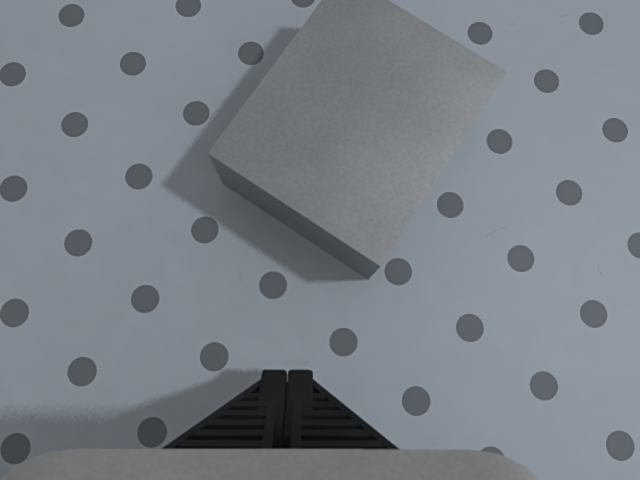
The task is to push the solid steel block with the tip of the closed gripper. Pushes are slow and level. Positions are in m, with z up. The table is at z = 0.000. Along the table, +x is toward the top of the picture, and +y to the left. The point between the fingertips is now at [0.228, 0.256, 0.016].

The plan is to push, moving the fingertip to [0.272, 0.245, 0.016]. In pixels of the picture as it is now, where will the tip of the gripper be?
[333, 201]

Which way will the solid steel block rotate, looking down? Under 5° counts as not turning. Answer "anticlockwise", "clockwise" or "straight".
straight
